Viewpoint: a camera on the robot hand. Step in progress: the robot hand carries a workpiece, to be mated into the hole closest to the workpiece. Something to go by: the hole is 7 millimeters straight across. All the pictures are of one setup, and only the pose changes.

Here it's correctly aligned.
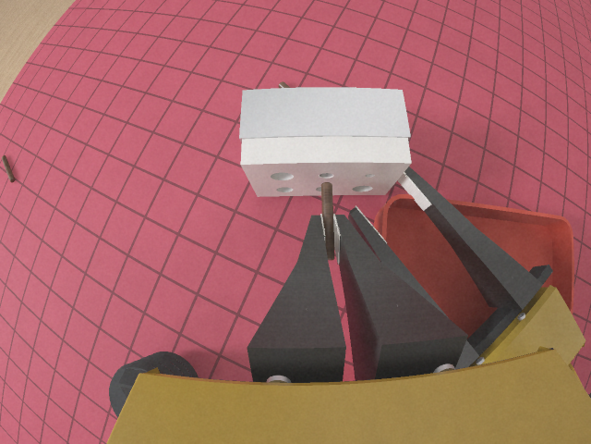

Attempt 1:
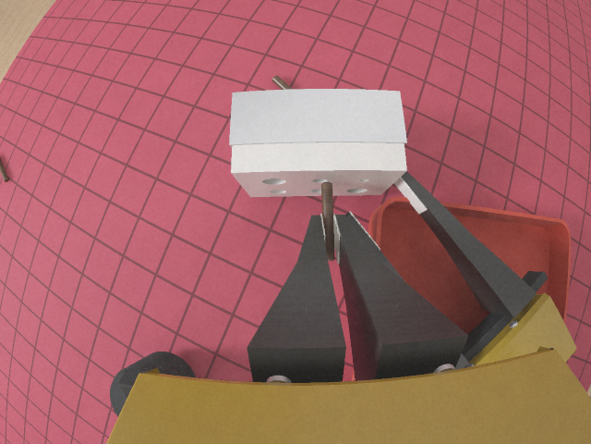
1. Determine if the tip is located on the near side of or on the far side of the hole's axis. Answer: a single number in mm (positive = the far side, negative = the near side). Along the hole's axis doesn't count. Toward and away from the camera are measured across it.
1.4
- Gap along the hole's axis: 1.0 mm
